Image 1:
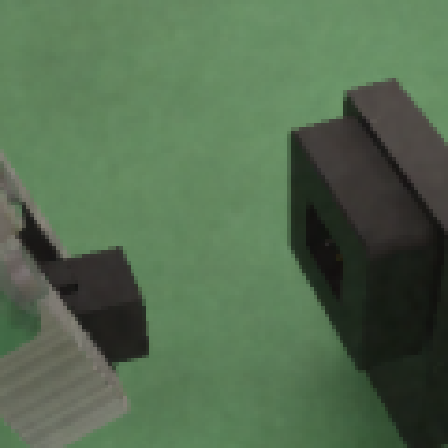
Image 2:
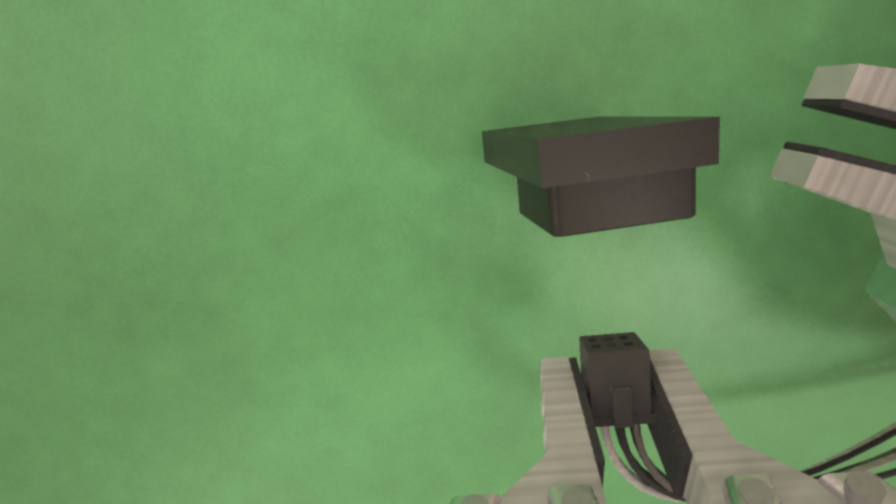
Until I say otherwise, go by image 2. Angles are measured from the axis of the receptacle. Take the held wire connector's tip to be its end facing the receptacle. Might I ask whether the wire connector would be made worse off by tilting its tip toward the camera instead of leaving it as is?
No

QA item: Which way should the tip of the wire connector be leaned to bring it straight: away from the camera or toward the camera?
The tip should be leaned 3° toward the camera.

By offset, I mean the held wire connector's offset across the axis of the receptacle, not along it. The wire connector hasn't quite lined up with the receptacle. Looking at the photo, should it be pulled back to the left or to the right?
It should be pulled back to the left.

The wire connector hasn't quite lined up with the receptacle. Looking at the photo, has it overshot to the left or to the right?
It has overshot to the right.

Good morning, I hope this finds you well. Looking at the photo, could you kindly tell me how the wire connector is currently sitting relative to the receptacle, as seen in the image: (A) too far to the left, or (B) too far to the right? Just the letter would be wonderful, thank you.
B

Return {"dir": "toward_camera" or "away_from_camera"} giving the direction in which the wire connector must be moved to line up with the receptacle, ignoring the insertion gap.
{"dir": "away_from_camera"}
